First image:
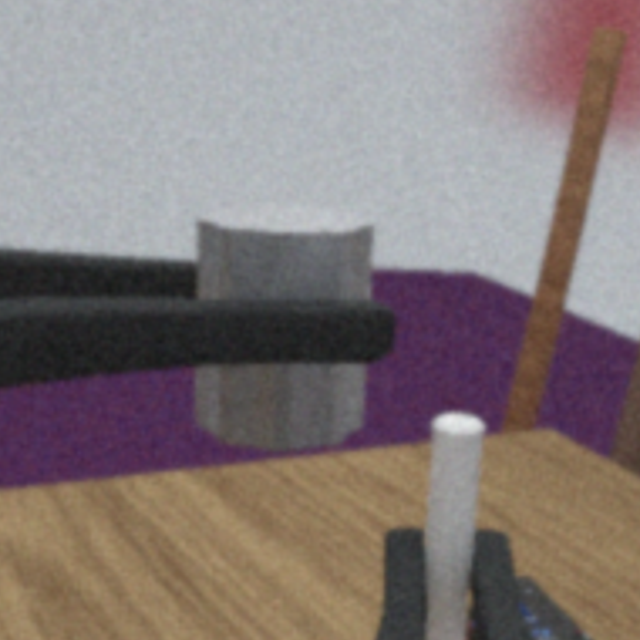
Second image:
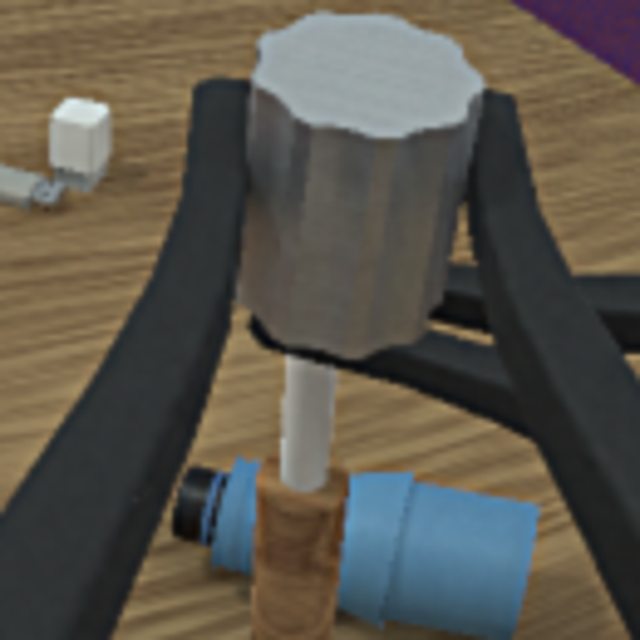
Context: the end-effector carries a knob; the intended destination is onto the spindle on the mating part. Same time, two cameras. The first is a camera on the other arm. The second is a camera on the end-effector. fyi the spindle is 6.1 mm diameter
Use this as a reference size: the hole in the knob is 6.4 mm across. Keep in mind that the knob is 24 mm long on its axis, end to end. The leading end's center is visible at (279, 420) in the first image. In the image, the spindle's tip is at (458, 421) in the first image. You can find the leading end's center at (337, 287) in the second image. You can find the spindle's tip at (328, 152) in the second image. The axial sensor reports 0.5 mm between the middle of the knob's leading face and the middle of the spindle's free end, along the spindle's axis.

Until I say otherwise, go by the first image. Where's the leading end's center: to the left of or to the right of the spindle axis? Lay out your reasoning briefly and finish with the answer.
Leading end at (279, 420), spindle at (458, 421)
Gap along the axis ≈ 0.5 mm
Pushed straight on, it lands at (279, 425)
Its miss has a component of 179.5 px left
Scale that way ≈ 8.44 px/mm
Offset = 179.5 / 8.44 = 21.3 mm
So: Left
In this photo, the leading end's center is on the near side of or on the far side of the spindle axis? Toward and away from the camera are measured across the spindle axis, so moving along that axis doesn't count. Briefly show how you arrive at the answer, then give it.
The first image: leading end at (279, 420), spindle at (458, 421)
The second image: leading end at (337, 287), spindle at (328, 152)
Let g be the gap along the axis, d the offset away from the first image's camera, and s the offset to the right in the first image
s ≈ -21.3 mm
In the first image it looks -1.4 mm out along the axis: 0.95 g + 0.31 d + 0.03 s = -1.4
In the second image it looks 1.7 mm across the axis (right is positive): -0.99 d + 0.12 s = 1.7
Solving: g = 0.6 mm, d = -4.3 mm
So: Near side
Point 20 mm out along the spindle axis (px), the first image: (470, 257)
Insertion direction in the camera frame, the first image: [-0.05, 0.94, 0.33]
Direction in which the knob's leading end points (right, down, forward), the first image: [-0.07, 0.93, 0.37]
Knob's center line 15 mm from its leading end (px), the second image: (355, 156)
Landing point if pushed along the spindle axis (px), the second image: (336, 292)
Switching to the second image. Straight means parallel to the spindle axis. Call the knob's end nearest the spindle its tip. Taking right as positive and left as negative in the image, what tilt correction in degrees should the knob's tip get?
2°
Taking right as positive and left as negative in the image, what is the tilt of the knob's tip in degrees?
-2°
